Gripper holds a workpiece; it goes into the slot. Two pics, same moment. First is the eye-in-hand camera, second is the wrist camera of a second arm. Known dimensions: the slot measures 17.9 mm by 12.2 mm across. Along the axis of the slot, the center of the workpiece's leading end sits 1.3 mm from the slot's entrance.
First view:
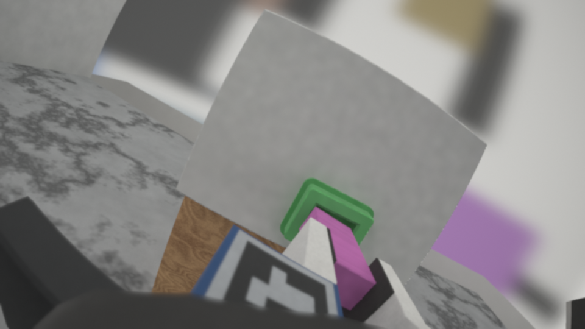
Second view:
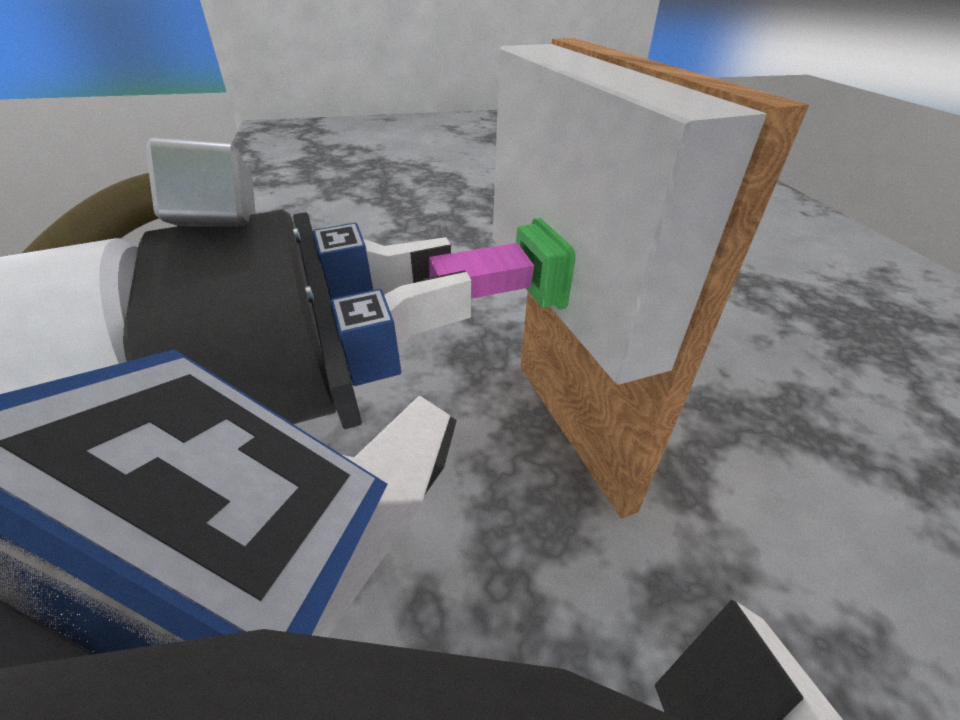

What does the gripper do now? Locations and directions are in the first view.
Roll the workpiece 6° counterclockwise, as seen from its rear end. Move the workpiece 1.5 mm right and 1.5 mm farther from the camera. Then slide it straight in.
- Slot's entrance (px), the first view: (329, 229)
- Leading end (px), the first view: (325, 228)
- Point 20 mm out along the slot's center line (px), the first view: (336, 254)
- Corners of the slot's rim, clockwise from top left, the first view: (316, 206), (357, 226), (341, 251), (301, 232)
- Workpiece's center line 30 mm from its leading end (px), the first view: (335, 270)
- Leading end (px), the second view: (524, 264)
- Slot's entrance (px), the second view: (529, 266)
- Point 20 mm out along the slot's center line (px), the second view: (482, 275)
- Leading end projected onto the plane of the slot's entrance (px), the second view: (527, 264)
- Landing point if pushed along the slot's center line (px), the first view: (324, 227)
